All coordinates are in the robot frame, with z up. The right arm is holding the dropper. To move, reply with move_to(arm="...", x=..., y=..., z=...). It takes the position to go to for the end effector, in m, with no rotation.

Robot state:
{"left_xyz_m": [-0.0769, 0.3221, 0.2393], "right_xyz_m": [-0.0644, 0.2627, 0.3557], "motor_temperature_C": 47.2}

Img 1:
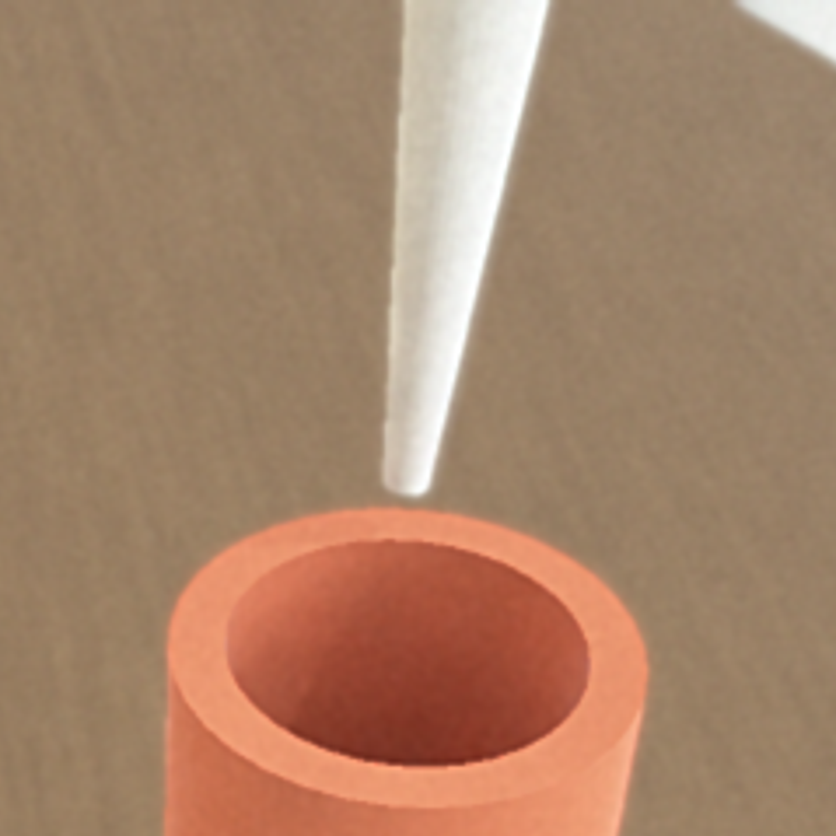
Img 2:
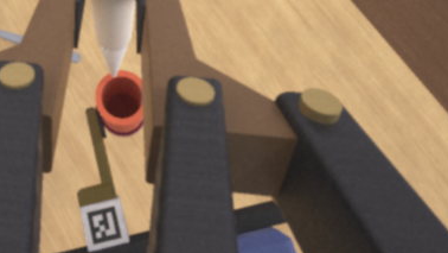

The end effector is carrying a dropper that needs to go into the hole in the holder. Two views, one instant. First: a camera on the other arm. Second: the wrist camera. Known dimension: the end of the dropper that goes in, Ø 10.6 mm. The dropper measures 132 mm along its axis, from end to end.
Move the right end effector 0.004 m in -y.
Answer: move_to(arm="right", x=-0.0644, y=0.2587, z=0.3557)
